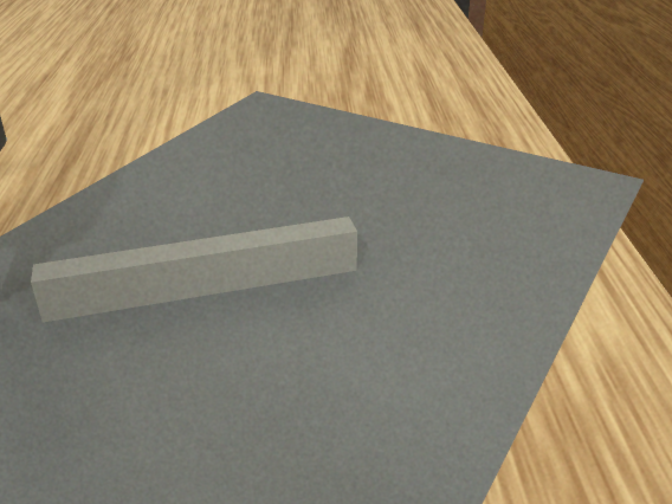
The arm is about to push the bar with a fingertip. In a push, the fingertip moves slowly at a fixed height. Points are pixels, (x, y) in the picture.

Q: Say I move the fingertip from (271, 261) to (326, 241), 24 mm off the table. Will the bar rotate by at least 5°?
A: No.
